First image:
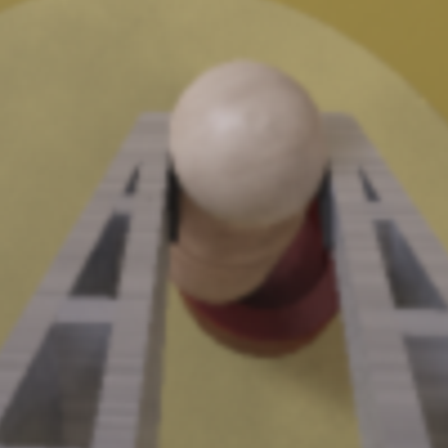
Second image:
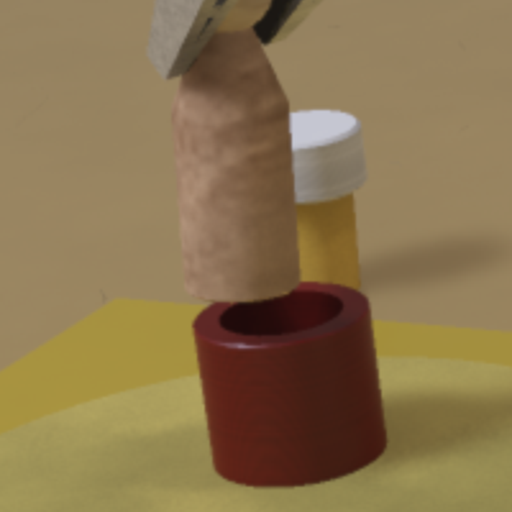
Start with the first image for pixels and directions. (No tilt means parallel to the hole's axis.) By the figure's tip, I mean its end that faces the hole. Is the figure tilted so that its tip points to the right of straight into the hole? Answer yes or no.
no
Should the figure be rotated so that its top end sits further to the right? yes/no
no
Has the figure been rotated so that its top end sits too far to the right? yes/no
yes
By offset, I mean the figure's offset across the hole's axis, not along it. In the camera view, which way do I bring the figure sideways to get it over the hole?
To the right
